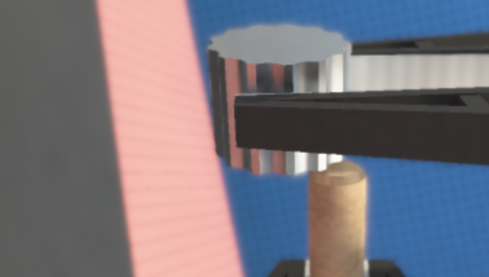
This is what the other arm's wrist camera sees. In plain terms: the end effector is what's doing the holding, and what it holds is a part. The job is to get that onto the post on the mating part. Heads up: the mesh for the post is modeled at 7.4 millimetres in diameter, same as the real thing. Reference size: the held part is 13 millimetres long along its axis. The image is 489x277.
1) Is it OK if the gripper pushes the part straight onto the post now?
No. Tilt the part's tail end 3 deg to the far side, pivoting on its leading end. Move the part 0.69 cm right and 0.10 cm to the near side. Then push it straight on.
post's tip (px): (337, 167)
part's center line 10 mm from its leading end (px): (280, 69)
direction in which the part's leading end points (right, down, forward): [-0.03, 0.88, 0.48]
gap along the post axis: 0.25 cm
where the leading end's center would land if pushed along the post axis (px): (282, 165)
